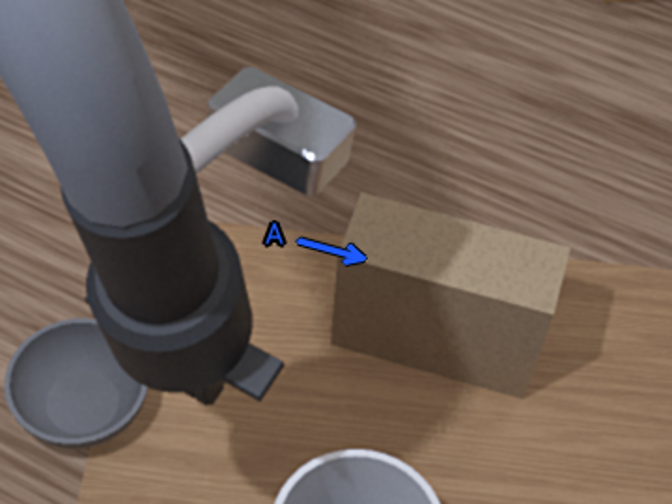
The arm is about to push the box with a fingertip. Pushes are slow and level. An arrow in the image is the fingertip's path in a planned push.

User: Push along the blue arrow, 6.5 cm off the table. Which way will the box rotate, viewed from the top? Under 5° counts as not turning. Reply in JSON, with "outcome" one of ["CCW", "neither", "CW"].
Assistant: {"outcome": "neither"}
